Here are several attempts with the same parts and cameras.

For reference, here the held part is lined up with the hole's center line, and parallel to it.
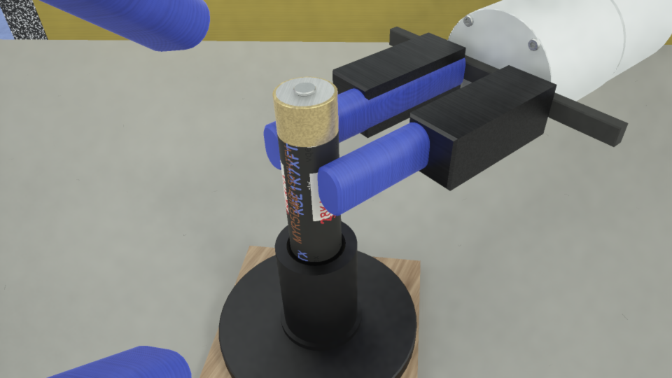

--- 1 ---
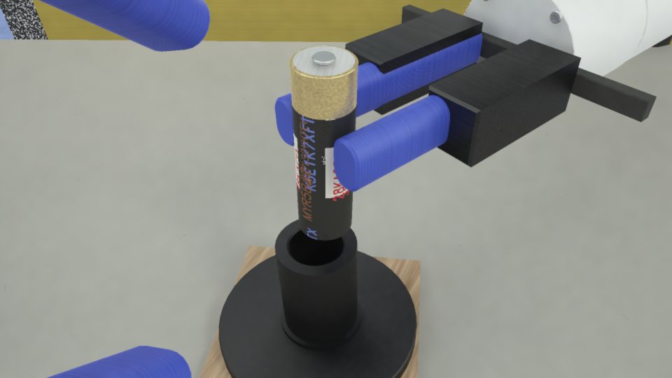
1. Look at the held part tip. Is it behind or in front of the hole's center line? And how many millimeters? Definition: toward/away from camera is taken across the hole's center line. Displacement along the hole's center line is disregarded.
0 mm
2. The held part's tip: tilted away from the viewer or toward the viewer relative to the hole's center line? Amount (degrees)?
away, 3°
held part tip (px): (325, 221)

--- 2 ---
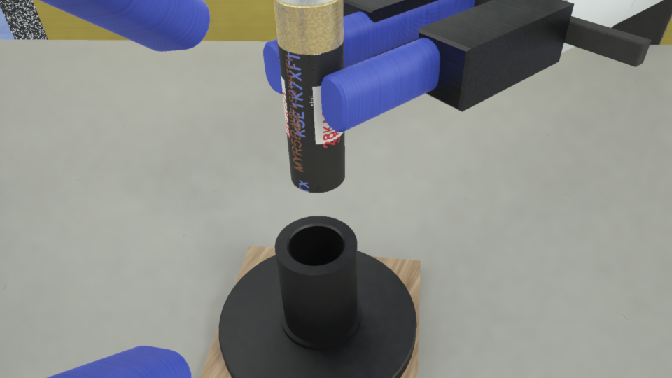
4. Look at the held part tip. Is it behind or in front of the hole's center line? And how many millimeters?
behind, 9 mm
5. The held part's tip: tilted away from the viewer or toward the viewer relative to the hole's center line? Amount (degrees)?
0°
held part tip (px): (318, 176)

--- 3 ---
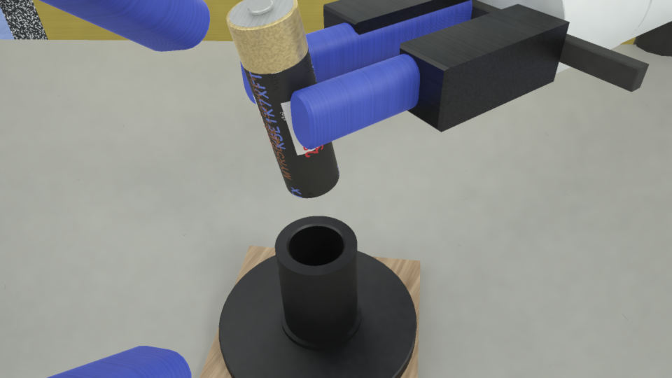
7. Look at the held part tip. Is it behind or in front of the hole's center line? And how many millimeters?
behind, 6 mm
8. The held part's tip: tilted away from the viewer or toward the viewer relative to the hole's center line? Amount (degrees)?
away, 6°
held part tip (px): (312, 178)

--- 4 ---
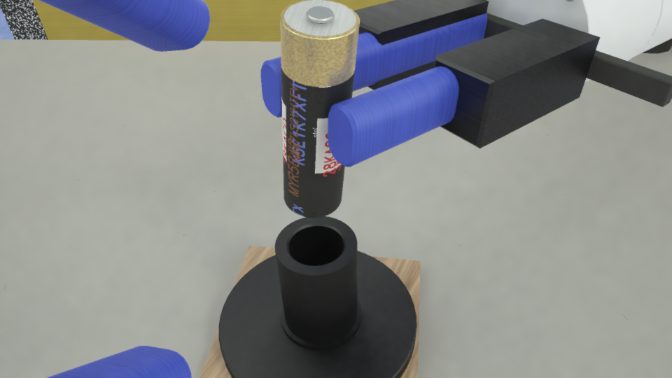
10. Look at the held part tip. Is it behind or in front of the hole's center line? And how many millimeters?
in front, 6 mm
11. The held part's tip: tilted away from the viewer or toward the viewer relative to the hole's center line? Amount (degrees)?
away, 7°
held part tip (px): (312, 196)

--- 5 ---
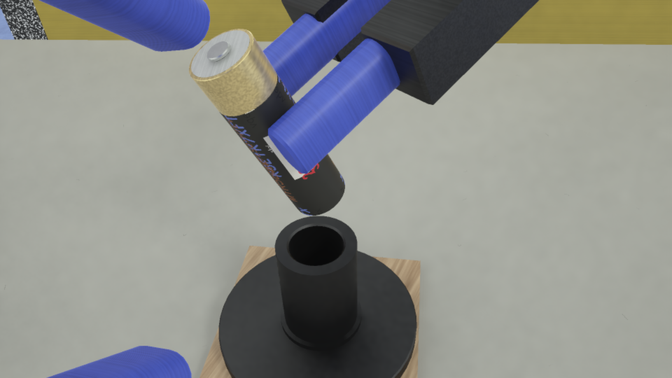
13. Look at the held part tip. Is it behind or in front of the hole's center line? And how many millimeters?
behind, 2 mm
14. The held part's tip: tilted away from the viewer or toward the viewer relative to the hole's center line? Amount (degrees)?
away, 11°
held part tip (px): (319, 192)

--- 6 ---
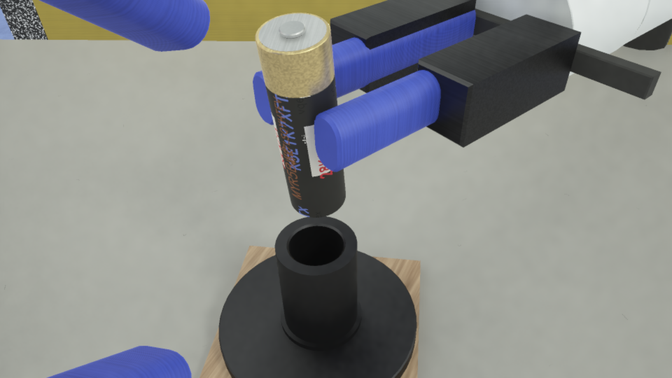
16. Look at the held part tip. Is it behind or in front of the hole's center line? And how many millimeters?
0 mm
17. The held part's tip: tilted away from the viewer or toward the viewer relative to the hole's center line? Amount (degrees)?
away, 9°
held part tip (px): (318, 196)

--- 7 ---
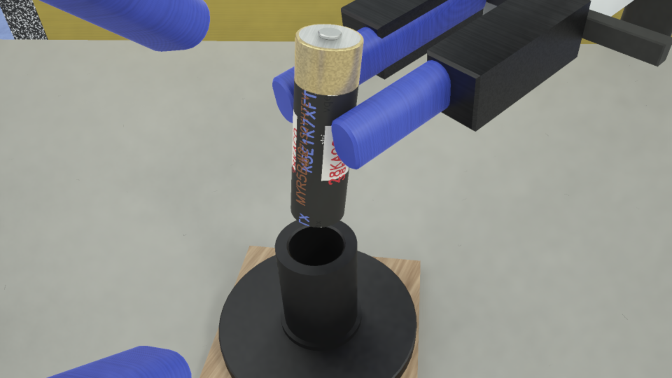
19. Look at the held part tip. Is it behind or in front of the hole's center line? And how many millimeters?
behind, 1 mm
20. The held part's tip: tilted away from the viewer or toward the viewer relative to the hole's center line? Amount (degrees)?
toward, 1°
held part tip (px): (317, 209)
